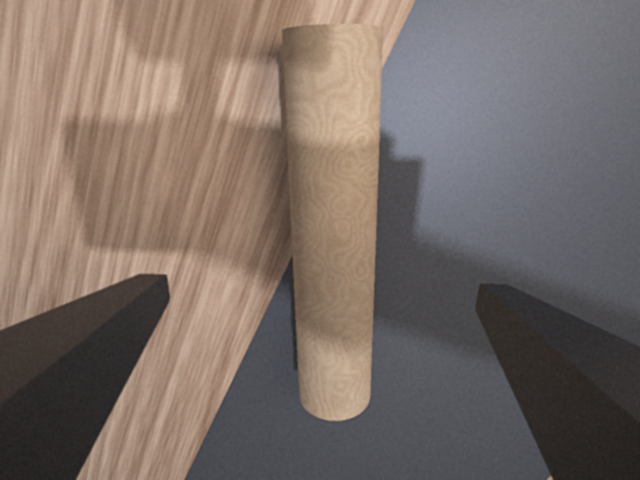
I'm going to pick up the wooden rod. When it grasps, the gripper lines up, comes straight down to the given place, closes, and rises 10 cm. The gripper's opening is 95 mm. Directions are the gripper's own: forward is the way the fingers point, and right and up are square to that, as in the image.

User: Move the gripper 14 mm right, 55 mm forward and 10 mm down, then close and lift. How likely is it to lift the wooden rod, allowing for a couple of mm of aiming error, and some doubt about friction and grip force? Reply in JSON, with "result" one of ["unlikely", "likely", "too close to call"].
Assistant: {"result": "too close to call"}

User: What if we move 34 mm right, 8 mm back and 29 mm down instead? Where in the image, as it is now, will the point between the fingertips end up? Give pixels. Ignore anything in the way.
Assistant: (426, 386)

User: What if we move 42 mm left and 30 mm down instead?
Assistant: (197, 366)

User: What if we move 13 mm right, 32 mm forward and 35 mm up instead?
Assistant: (364, 159)

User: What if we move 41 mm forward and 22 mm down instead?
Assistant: (322, 289)

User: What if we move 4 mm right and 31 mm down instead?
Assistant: (332, 373)

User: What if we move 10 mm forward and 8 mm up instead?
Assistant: (323, 253)

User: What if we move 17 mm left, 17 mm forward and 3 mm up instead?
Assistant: (273, 258)

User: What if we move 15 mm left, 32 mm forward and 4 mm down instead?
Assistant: (283, 257)
